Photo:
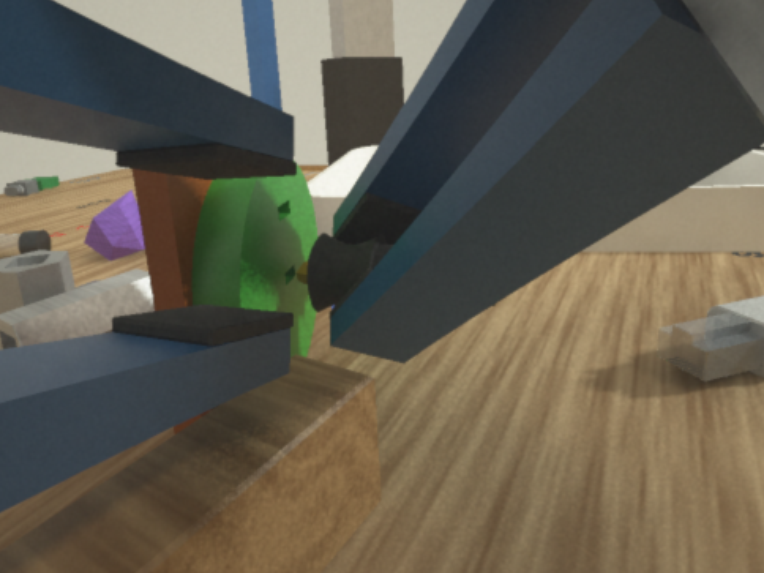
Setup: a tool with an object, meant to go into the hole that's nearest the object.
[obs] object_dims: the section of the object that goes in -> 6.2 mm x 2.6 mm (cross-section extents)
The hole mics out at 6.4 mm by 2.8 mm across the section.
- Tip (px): (300, 271)
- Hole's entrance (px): (290, 274)
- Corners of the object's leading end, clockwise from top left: (303, 262), (304, 269), (297, 280), (296, 272)
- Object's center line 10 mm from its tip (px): (343, 273)
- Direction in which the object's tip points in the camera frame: [-0.93, -0.02, 0.37]
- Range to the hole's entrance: 12.1 cm
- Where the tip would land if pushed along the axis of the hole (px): (293, 270)
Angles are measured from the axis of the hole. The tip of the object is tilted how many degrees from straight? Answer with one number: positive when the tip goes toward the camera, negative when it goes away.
-5°
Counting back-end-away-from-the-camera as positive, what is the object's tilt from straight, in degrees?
-5 degrees
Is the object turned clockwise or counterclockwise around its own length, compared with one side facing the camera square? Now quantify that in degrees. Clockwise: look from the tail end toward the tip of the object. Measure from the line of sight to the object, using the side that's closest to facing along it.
Counterclockwise, 33 deg
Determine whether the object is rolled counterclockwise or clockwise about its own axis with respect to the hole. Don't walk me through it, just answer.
Counterclockwise
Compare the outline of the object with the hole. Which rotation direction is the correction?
Clockwise
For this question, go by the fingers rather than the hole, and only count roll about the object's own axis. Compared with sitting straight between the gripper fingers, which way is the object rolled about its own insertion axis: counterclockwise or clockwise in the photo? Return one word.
clockwise
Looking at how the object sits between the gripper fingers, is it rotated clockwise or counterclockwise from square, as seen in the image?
Clockwise
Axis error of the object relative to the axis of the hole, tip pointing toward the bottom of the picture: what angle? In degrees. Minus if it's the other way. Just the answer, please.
-2
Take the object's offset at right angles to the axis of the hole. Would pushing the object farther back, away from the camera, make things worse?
Yes
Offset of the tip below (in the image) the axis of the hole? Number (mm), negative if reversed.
-0.8
